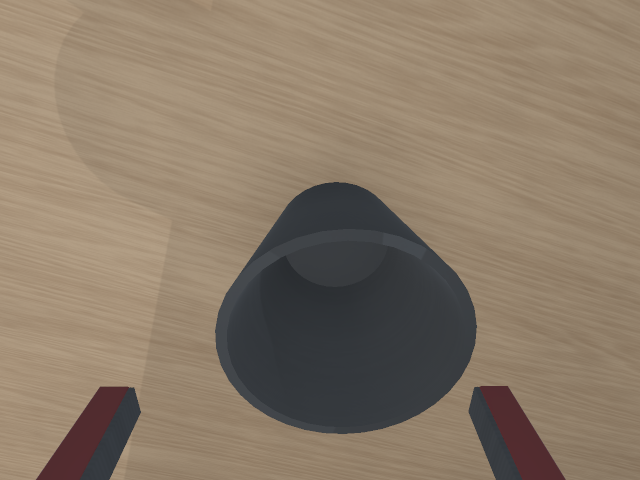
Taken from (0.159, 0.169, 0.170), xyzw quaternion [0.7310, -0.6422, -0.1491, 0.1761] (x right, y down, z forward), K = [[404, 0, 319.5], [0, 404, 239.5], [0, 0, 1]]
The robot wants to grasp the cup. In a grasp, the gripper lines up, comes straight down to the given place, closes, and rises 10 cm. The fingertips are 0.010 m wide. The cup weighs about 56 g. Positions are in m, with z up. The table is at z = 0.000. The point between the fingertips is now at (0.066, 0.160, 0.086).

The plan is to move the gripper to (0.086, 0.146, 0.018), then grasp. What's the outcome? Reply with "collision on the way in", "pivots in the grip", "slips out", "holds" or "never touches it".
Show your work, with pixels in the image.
Open fingertips: (233, 239) and (461, 239)
Their height above the table: 0.018 m
Way in: clear.
The fingers overlap it by 0.056 m from their tips.
Width at the pads: 0.075 m
Once gripped, the pads press on it about 10° from head-on.
Weight: about 56 g
Center of mass: (339, 277), 0.009 m horizontally from the middle of where it's gripped
The pads can hold that.
Answer: holds
